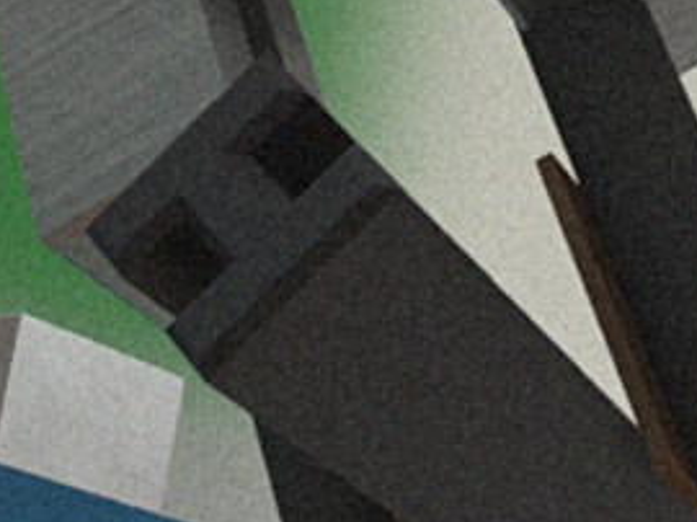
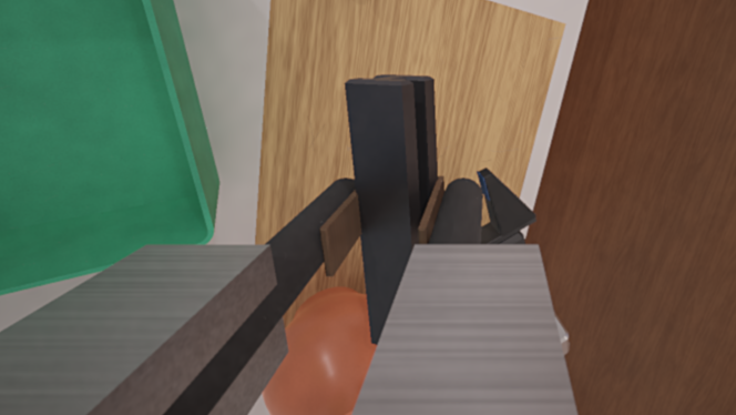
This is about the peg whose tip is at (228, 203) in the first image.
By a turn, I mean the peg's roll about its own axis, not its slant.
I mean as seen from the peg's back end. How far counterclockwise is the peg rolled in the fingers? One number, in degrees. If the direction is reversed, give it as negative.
-19
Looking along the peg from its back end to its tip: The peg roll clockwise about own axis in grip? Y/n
yes
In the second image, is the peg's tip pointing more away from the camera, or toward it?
away
